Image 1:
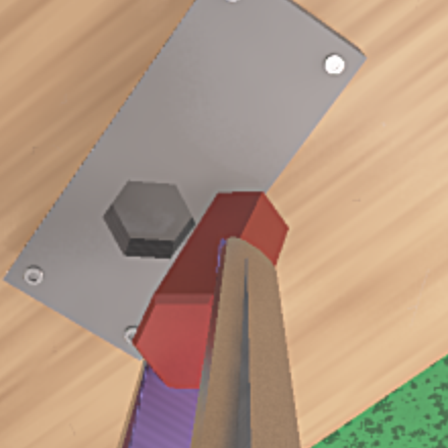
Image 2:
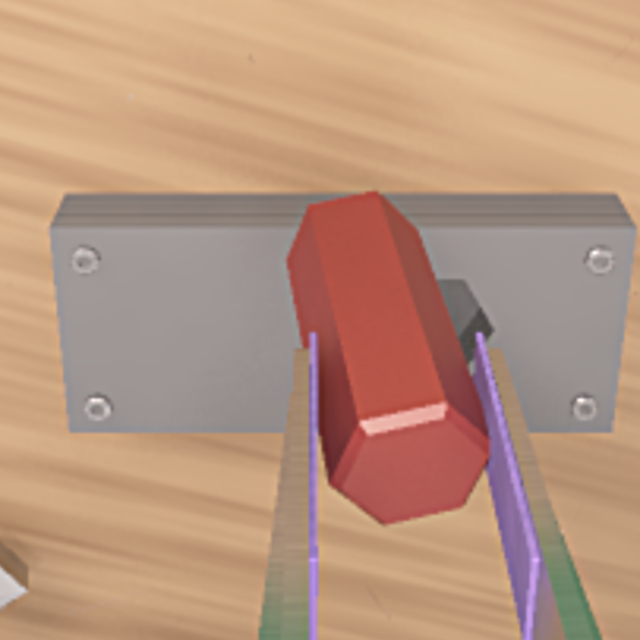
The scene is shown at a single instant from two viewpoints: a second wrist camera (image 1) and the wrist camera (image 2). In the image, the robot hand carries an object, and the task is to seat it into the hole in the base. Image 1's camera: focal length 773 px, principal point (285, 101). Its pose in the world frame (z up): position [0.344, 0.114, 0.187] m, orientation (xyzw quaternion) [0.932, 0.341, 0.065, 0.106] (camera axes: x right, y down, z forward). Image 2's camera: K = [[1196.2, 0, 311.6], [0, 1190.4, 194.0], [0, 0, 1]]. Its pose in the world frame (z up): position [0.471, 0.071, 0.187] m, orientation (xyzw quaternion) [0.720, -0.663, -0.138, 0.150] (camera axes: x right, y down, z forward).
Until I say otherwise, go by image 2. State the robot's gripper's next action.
Swing the object's back end 6.1° left and 9.6° closer to the camera, pivoting on its tip. Turn it 10.9° clockwise, as seen from its back end. Move the object 10 mm right and 20 mm farther from the camera. Then push it straight in.
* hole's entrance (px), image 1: (149, 220)
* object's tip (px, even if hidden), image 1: (245, 226)
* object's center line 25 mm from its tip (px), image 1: (220, 277)
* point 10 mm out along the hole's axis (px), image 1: (144, 237)
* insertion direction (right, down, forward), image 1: [-0.05, -0.24, 0.97]
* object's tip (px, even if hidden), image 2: (350, 241)
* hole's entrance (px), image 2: (427, 330)
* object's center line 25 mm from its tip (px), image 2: (378, 341)
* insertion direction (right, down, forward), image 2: [0.00, -0.40, 0.92]
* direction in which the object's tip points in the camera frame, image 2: [-0.13, -0.53, 0.84]
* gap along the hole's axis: 4 mm
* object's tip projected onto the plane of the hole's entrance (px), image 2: (350, 229)
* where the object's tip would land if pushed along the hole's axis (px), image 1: (245, 219)
